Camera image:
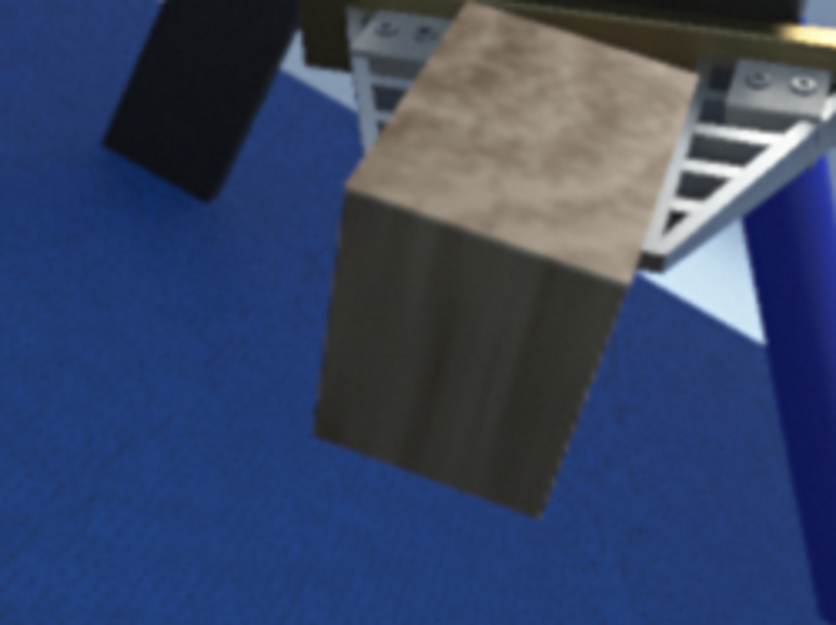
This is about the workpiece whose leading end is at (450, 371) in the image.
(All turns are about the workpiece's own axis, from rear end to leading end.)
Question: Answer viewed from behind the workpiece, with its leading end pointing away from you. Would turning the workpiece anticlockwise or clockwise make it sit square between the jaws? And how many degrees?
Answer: Clockwise, 11.3°

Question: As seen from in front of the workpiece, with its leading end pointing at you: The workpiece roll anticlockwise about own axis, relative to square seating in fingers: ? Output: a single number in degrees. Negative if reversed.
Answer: -11.3

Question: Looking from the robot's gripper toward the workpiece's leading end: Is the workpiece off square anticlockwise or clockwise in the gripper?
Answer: Anticlockwise

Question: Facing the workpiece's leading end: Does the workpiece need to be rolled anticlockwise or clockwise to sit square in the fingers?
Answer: Anticlockwise
